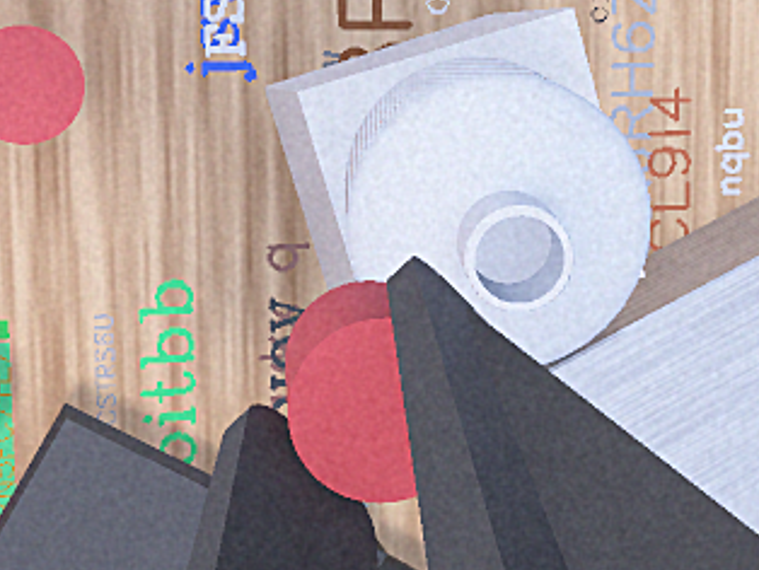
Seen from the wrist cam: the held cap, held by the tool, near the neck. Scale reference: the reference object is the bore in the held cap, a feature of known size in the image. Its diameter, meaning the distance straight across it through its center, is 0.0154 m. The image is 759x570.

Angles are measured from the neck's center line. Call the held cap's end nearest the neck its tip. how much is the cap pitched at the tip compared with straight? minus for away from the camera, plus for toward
-2°

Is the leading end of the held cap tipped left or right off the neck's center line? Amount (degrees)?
left, 4°

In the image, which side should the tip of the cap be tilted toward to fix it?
Right

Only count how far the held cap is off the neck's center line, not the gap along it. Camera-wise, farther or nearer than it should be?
Farther

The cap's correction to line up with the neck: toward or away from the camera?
Toward
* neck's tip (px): (519, 259)
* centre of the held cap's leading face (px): (368, 361)
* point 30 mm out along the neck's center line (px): (559, 323)
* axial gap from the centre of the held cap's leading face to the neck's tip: 11 mm
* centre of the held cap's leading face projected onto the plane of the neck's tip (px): (366, 336)
